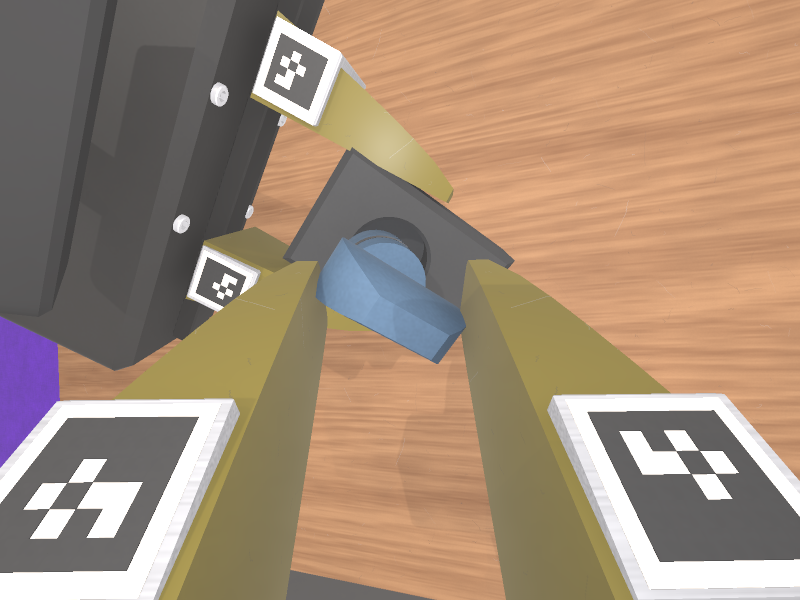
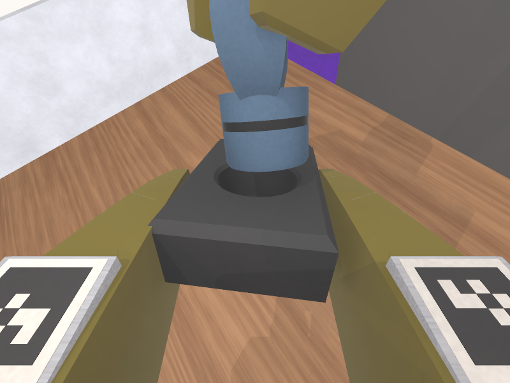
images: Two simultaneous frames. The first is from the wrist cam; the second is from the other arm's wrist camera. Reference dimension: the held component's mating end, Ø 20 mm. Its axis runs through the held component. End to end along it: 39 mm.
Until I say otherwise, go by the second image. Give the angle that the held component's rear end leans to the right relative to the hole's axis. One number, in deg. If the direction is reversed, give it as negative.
-6

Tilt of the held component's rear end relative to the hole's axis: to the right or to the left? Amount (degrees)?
Left, 6°
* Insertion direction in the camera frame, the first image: [-0.01, -0.39, 0.92]
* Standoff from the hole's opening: 5.4 mm
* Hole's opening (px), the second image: (257, 174)
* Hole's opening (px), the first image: (389, 259)
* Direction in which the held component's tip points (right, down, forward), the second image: [0.08, 0.93, 0.35]
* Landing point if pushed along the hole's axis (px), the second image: (266, 180)
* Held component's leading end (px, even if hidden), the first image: (373, 266)
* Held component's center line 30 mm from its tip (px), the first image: (396, 309)

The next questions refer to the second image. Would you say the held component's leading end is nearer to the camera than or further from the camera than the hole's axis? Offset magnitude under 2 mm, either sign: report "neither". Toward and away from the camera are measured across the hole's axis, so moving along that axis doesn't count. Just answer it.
Nearer

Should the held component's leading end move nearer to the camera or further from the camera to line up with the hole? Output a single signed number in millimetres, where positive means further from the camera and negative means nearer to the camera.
3.4

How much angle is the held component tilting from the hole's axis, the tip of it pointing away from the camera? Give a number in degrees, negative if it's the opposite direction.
-9

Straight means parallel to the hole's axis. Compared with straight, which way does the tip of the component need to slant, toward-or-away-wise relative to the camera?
Away from the camera
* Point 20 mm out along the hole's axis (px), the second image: (260, 95)
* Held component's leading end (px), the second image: (267, 161)
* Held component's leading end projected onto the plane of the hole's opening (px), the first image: (374, 260)

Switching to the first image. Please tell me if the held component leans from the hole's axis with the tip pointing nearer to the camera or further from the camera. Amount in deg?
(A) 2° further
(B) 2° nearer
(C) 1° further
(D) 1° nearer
A
